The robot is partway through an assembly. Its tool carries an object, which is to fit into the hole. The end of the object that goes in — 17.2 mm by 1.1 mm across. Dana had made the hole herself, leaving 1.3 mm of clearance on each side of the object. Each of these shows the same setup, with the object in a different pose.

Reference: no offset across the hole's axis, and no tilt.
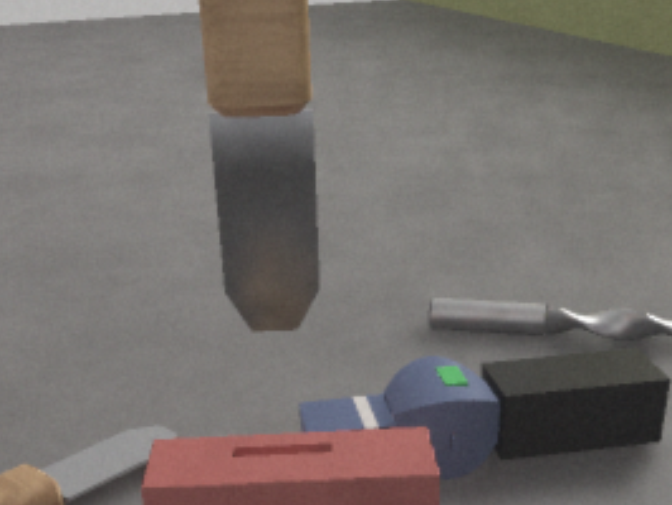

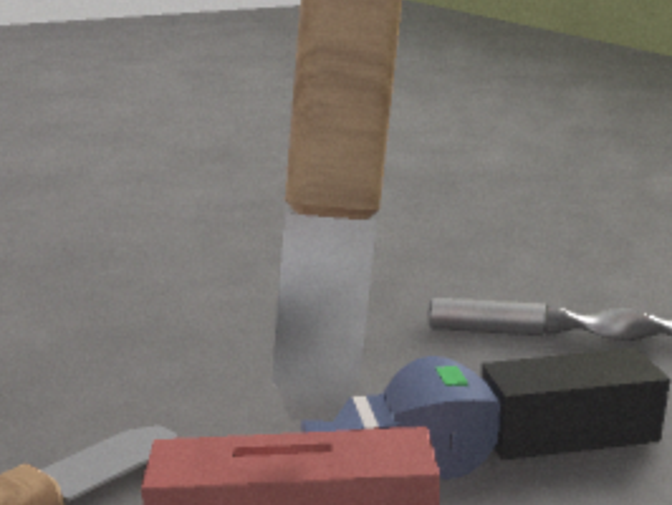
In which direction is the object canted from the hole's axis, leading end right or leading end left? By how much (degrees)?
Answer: left, 7.9°

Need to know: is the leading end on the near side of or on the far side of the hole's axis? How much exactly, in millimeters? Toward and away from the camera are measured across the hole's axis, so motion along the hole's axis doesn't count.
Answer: near side, 0.4 mm

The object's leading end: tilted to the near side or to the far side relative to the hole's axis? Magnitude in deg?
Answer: near side, 12.6°

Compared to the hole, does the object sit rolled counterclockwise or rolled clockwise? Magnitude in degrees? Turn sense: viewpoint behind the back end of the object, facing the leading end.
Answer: counterclockwise, 9.0°

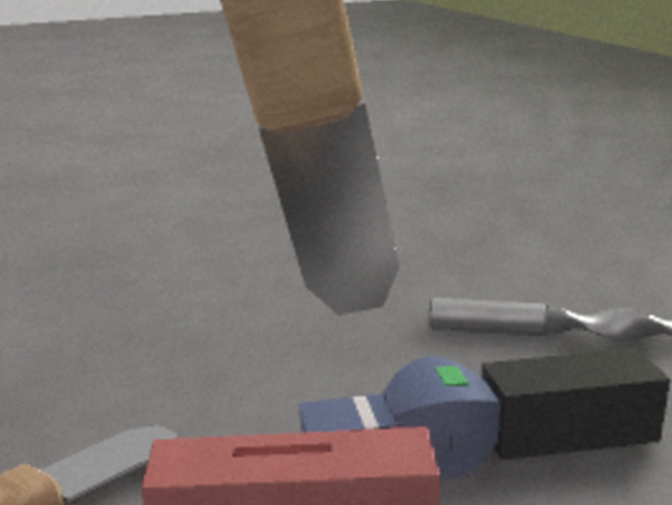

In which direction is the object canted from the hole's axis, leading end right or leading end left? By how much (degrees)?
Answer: right, 11.4°

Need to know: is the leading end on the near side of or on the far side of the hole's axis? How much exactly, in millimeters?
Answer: far side, 0.6 mm

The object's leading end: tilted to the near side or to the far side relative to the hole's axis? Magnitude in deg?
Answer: far side, 14.7°

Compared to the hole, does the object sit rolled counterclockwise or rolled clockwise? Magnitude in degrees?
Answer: clockwise, 2.5°

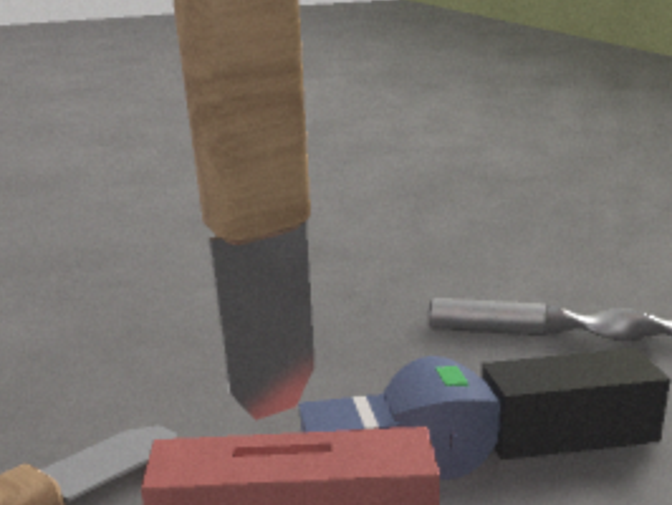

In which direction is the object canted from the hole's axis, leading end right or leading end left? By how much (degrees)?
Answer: right, 1.2°

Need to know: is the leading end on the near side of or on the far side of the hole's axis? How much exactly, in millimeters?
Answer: near side, 2.6 mm

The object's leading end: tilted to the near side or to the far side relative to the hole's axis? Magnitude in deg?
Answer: far side, 10.1°

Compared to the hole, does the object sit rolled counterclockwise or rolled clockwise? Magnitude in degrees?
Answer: counterclockwise, 24.7°

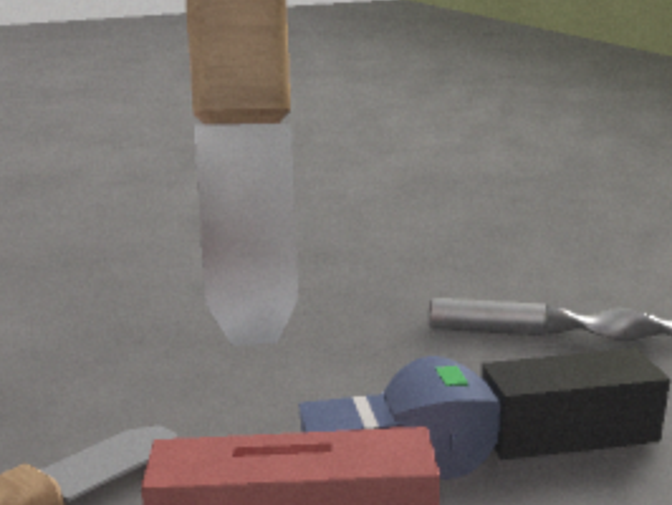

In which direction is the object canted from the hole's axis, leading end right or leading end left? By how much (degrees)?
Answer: left, 1.1°

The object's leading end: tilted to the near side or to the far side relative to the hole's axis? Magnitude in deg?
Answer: near side, 15.9°

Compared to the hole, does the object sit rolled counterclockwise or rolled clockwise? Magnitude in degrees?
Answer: counterclockwise, 10.4°

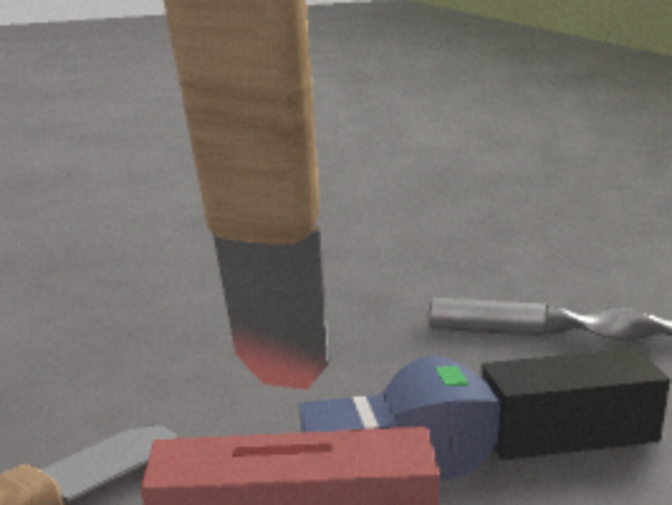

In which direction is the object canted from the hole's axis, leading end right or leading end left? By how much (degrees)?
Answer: right, 2.7°

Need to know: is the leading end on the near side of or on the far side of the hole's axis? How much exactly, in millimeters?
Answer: near side, 3.3 mm

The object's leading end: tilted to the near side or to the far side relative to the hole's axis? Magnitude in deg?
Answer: far side, 23.4°

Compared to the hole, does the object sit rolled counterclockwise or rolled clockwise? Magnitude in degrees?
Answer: clockwise, 14.4°

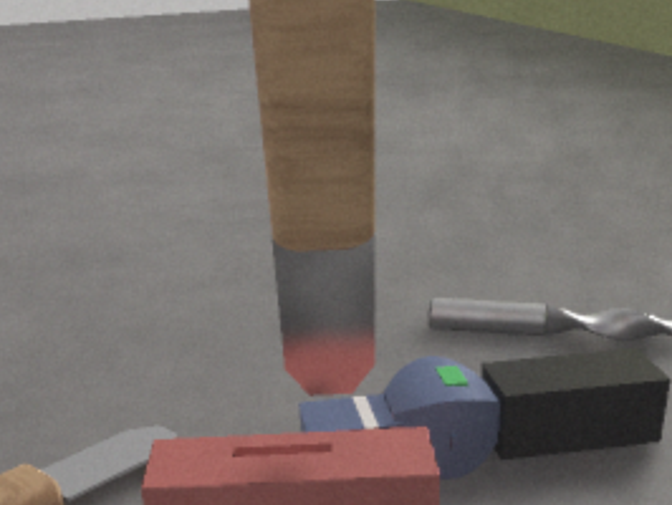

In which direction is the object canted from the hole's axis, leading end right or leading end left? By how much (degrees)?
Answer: right, 1.2°

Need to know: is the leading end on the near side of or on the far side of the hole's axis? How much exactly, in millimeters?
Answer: far side, 4.2 mm

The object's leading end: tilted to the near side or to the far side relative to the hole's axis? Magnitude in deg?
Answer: far side, 20.3°

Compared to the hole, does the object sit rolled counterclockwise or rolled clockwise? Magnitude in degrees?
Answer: 0.0°

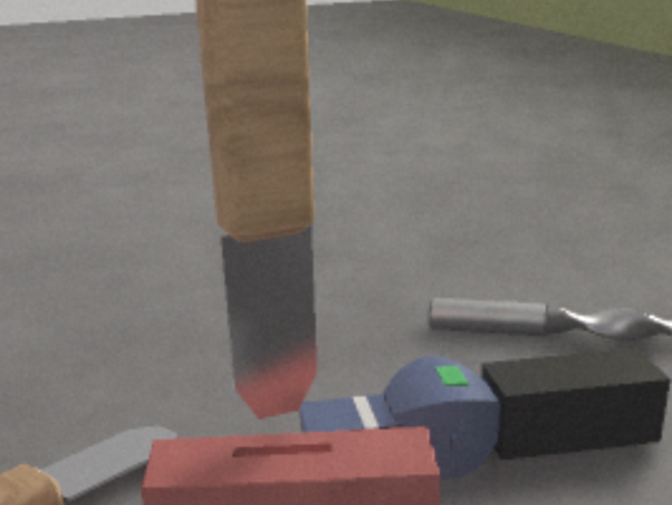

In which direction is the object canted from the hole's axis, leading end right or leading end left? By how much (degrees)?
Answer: 0.0°

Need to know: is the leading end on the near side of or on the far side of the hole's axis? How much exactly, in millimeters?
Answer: far side, 7.4 mm

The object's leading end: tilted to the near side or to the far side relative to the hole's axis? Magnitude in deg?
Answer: far side, 3.1°

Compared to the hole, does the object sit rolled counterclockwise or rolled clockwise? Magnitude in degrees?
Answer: counterclockwise, 19.1°
